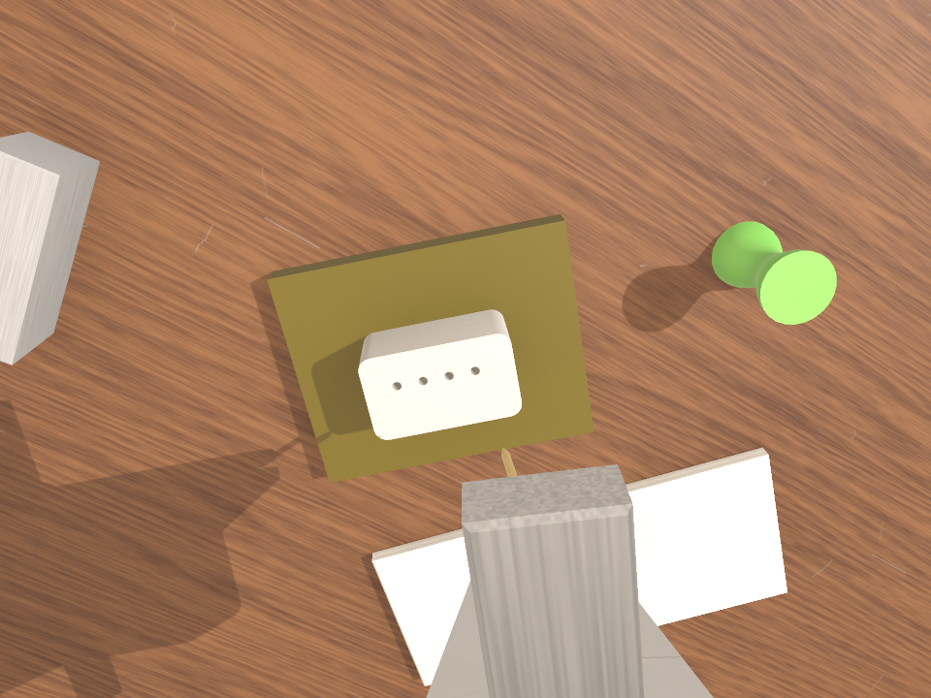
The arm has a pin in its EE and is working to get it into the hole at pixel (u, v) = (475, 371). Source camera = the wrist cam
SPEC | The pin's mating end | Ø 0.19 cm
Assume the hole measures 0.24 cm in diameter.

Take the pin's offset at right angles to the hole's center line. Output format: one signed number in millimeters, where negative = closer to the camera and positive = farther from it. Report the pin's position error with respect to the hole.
3
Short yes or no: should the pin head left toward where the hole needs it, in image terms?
Yes
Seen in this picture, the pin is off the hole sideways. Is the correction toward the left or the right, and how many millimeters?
Toward the left, 3 mm
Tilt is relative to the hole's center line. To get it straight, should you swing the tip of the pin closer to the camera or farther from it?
farther
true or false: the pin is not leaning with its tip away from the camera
true
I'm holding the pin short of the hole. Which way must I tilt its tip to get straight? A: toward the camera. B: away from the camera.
B
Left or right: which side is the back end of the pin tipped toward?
Right
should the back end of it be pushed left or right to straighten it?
left
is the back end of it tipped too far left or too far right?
right
